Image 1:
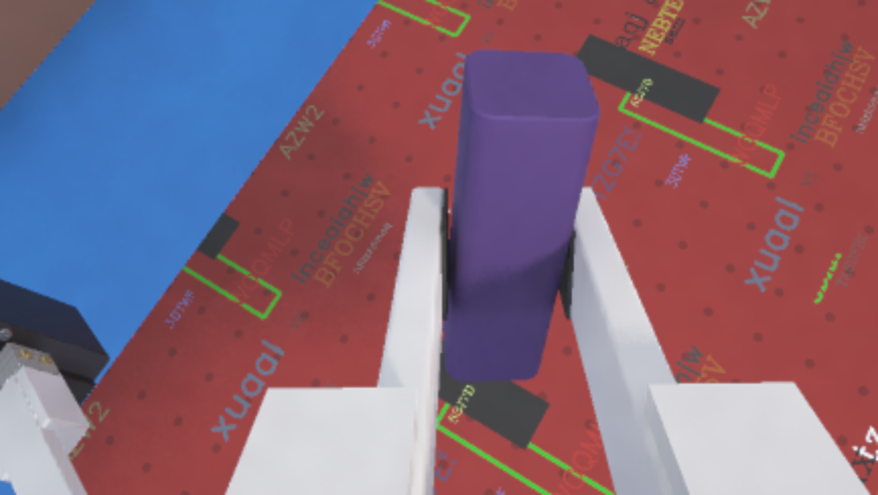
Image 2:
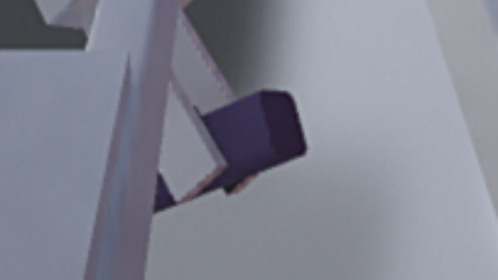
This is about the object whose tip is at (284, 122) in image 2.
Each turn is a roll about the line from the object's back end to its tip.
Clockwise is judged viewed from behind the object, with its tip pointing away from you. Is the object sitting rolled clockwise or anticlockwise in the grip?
anticlockwise

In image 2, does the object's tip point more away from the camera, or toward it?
toward

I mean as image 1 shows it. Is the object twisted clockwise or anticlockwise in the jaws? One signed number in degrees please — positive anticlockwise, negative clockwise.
+3.4

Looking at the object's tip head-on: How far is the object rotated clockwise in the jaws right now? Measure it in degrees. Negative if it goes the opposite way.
+3.4
